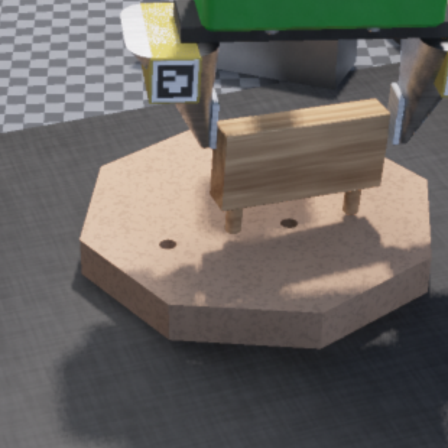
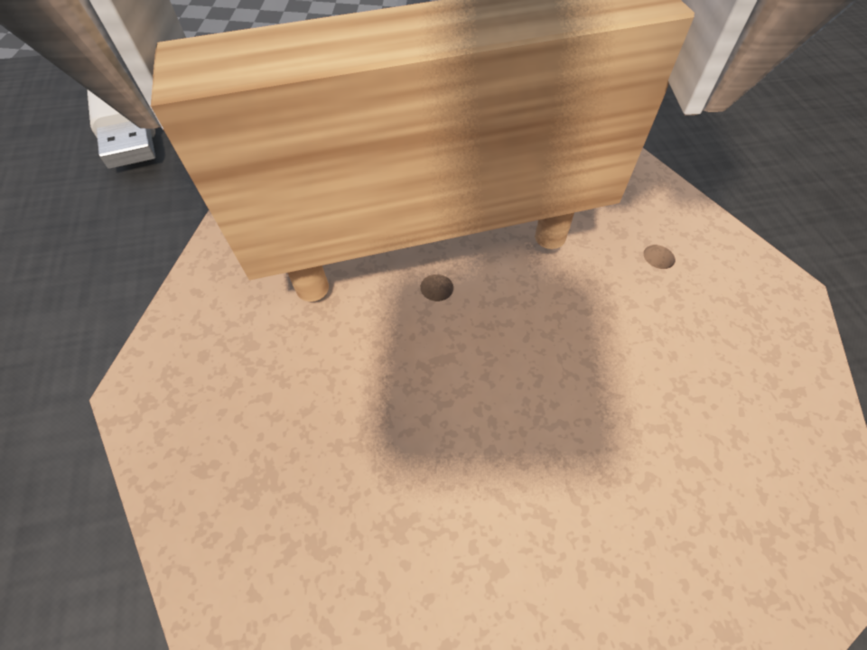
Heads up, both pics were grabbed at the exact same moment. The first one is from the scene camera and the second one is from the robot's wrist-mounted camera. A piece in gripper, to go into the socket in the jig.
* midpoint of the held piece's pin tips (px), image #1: (292, 221)
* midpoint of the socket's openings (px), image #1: (229, 233)
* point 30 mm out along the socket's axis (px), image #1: (229, 164)
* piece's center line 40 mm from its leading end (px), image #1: (302, 126)
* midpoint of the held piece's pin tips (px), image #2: (434, 263)
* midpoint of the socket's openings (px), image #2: (551, 271)
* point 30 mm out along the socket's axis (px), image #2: (600, 146)
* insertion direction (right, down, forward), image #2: [-0.03, 0.53, 0.85]
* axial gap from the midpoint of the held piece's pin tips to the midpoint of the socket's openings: 0.31 cm
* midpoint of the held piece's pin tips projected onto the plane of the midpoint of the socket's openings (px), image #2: (434, 273)
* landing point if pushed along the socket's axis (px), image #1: (291, 228)
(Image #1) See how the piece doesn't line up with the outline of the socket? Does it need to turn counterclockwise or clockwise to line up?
clockwise
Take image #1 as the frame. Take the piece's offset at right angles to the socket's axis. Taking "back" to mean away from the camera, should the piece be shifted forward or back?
forward
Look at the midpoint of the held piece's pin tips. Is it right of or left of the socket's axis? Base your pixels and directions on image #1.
right
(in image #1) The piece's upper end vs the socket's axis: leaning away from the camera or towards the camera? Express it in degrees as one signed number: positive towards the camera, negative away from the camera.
-1
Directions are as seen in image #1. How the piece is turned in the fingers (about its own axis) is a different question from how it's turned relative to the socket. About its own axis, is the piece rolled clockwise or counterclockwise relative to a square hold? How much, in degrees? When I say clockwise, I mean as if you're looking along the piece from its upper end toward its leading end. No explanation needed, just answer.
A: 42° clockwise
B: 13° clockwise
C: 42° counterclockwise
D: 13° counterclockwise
D
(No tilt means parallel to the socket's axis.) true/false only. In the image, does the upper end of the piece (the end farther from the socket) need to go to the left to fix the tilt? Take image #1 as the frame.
true
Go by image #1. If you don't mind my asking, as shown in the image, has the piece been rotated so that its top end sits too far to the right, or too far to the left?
Its top end sits 3° too far to the right.
